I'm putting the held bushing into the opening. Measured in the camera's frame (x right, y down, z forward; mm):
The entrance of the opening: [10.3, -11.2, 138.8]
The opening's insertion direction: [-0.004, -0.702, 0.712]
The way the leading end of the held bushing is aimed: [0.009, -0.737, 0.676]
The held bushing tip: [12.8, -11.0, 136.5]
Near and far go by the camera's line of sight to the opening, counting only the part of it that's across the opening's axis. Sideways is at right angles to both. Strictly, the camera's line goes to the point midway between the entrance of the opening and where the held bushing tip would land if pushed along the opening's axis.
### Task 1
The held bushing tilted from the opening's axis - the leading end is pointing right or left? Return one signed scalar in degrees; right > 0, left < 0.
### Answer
1

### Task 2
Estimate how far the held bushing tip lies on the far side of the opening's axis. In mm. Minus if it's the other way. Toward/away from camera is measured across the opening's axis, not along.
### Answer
-1.1

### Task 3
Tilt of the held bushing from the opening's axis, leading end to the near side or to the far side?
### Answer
Near side

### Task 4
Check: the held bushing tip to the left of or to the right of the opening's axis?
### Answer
Right
